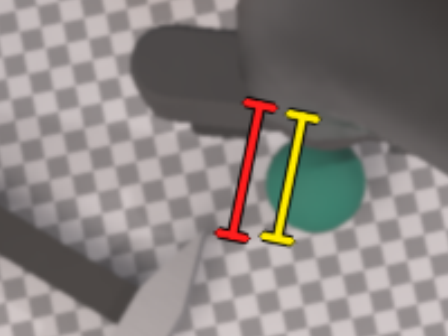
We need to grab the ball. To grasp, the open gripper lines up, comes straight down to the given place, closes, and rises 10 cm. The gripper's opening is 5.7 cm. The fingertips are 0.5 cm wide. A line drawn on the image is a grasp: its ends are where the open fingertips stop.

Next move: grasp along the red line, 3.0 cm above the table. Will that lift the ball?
No
